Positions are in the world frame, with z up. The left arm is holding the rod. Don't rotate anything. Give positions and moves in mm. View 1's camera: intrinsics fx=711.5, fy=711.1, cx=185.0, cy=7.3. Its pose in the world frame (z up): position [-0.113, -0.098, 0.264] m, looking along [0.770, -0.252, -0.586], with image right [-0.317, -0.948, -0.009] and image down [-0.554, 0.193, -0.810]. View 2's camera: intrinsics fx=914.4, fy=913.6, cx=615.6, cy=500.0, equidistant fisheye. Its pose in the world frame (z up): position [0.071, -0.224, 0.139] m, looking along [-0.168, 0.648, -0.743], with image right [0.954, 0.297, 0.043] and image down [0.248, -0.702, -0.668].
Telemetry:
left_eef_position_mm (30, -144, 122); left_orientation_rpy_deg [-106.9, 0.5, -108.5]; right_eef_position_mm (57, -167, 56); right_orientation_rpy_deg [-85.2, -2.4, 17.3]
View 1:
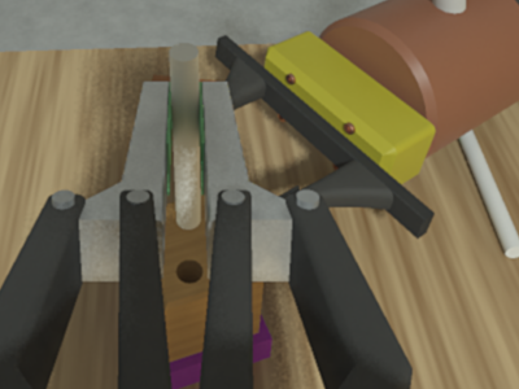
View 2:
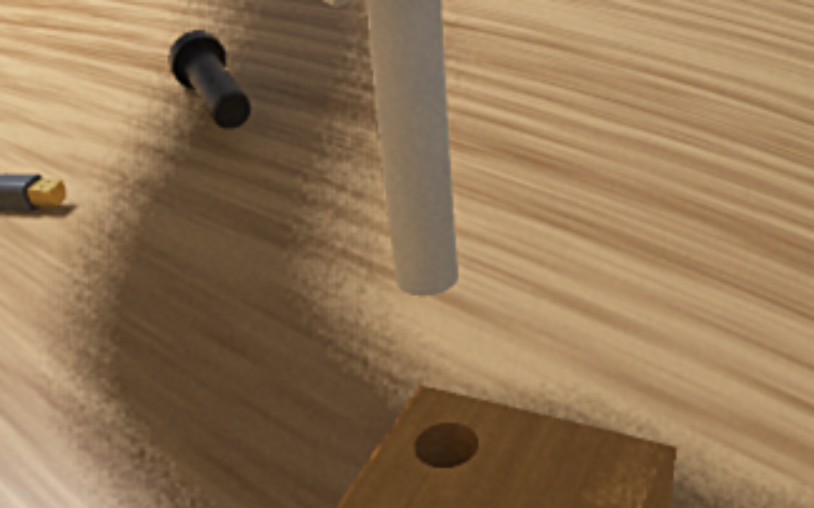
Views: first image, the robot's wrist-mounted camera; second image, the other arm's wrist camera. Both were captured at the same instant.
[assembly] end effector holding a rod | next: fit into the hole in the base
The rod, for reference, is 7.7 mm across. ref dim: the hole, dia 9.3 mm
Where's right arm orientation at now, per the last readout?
[-85.2, -2.4, 17.3]
